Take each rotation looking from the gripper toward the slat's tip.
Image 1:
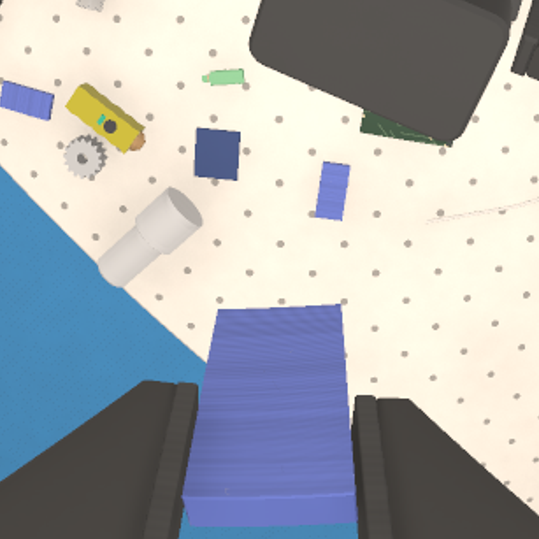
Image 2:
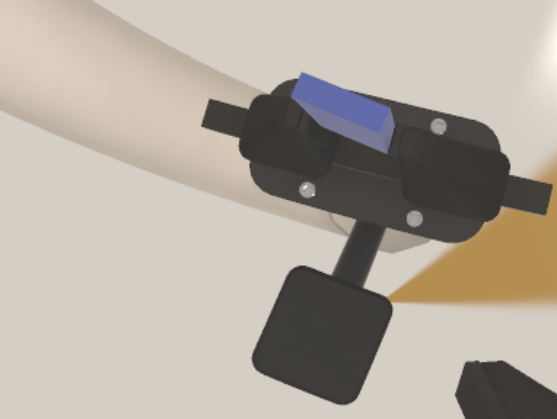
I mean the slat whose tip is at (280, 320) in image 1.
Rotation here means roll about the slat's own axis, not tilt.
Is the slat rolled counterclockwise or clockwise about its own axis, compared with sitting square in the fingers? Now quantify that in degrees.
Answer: 8 degrees counterclockwise

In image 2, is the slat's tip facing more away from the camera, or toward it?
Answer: Toward
